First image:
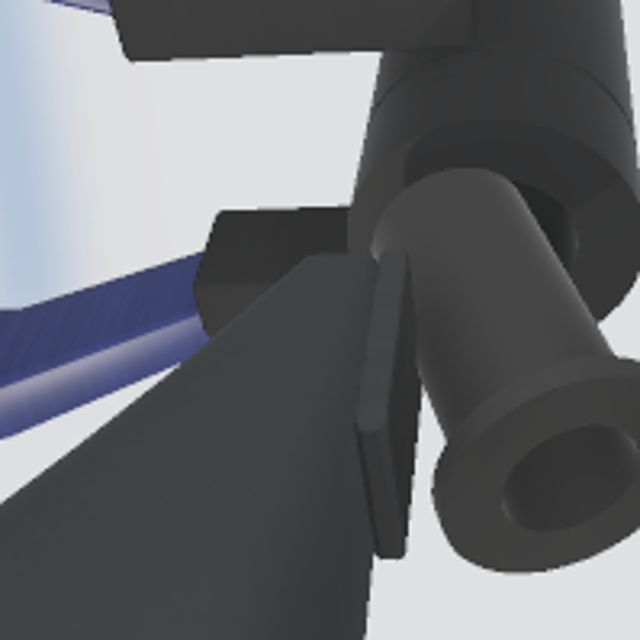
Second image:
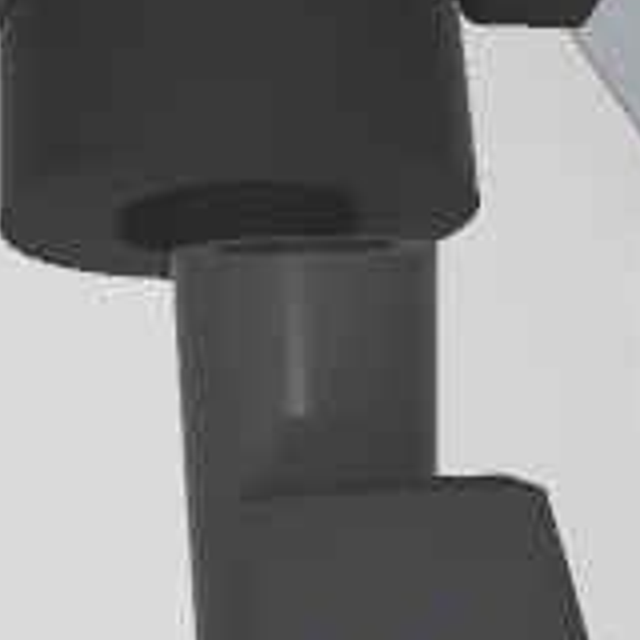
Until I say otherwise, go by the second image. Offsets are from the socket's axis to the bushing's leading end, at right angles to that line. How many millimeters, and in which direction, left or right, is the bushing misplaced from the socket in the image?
3.4 mm, right

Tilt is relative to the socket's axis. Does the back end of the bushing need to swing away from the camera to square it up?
No

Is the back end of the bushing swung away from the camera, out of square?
Yes

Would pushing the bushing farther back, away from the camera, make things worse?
No

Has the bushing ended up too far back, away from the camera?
No

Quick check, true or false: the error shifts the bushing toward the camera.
True
